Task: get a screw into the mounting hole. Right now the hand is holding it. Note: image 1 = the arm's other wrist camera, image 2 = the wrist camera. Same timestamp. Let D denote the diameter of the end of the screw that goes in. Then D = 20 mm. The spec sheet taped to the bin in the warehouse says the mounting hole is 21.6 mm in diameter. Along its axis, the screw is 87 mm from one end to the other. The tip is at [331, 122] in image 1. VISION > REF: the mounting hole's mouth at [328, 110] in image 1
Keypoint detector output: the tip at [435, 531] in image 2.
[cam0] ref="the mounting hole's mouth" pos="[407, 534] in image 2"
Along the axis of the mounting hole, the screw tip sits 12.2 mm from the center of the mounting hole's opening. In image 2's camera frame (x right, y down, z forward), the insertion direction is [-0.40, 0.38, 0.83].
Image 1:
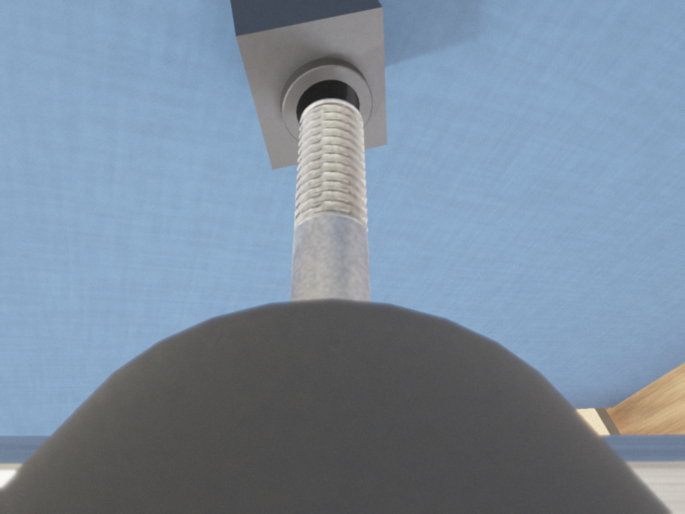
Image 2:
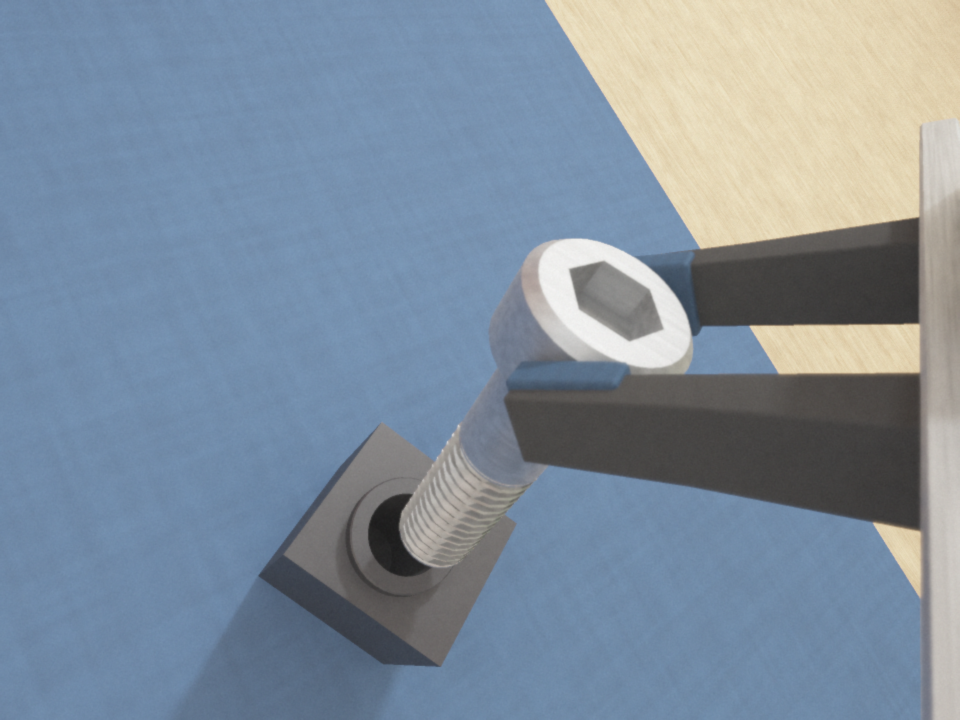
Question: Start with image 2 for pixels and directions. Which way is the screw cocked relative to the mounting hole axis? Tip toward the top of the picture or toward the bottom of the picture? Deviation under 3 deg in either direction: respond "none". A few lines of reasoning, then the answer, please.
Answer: Tip at [435, 531]
50 mm back along its center line: [519, 423]
If it were straight, that would be at [528, 489]
The difference has a component of 64.3 px toward the top of the picture
At about 5.28 px/mm, that's 64.3 / 5.28 = 12.2 mm
Its back end leans asin(12.2 / 50) = 14° that way, so its tip points toward the bottom of the picture
Final answer: down
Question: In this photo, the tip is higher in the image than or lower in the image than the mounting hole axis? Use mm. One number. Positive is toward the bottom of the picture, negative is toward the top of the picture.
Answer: 2.4
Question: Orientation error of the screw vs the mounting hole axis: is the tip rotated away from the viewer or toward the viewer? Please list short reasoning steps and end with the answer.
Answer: Tip at [435, 531]
50 mm back along its center line: [519, 423]
If it were straight, that would be at [528, 489]
The difference has a component of 24.1 px away from the viewer
At about 4.45 px/mm, that's 24.1 / 4.45 = 5.4 mm
Its back end leans asin(5.4 / 50) = 6° that way, so its tip points toward the viewer
Final answer: toward
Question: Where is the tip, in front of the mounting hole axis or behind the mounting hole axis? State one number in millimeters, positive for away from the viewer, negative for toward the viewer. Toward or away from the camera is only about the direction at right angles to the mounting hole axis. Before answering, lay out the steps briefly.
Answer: Image 2: tip at [435, 531], mounting hole at [407, 534]
Image 1: tip at [331, 122], mounting hole at [328, 110]
Let g be the gap along the axis, d the offset away from image 2's camera, and s the offset downward in image 2
s ≈ 2.4 mm
In image 2 it looks 6.6 mm out along the axis: 0.34 g + 0.94 d - 0.02 s = 6.6
In image 1 it looks 3.6 mm out along the axis: 0.54 g - 0.57 d - 0.62 s = 3.6
Solving: g = 12.2 mm, d = 2.7 mm
Final answer: 2.7
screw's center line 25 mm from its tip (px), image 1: [331, 184]
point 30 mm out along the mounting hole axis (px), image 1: [348, 165]
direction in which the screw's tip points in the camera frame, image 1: [-0.01, -0.85, 0.52]
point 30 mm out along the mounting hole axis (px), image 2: [448, 513]
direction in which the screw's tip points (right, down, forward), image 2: [-0.38, 0.61, 0.70]
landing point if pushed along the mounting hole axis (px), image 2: [419, 538]
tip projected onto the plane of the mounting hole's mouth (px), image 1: [324, 101]
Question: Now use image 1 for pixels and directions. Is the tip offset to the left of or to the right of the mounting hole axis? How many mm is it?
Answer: 0.3 mm left
